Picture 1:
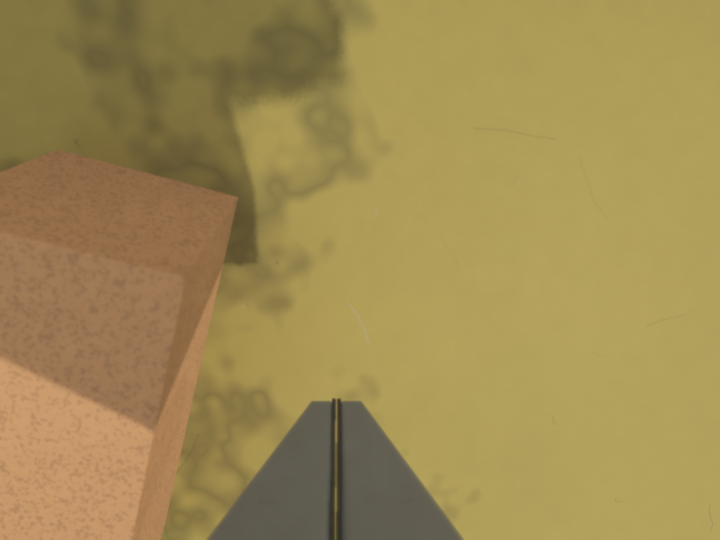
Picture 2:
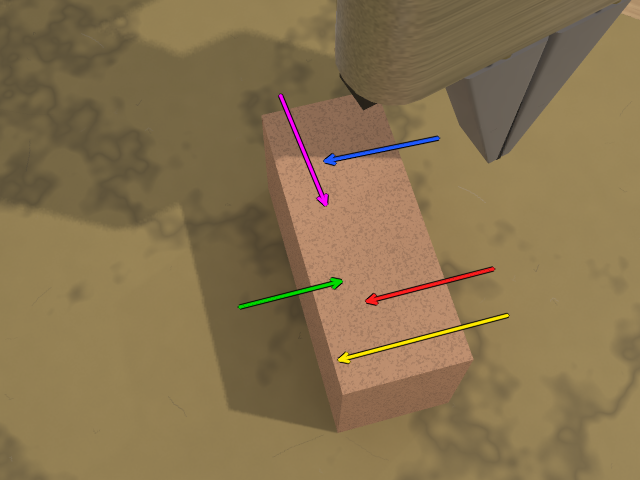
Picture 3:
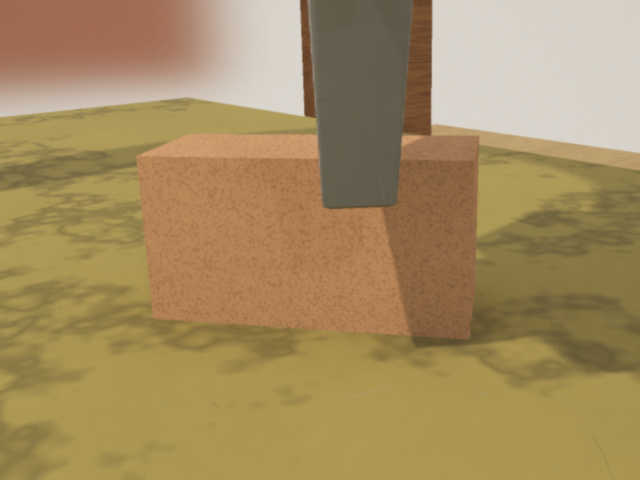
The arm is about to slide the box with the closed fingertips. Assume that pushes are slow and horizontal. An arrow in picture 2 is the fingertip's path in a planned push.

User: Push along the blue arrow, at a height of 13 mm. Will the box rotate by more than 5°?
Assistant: Yes

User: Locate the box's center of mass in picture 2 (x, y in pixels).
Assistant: (356, 262)
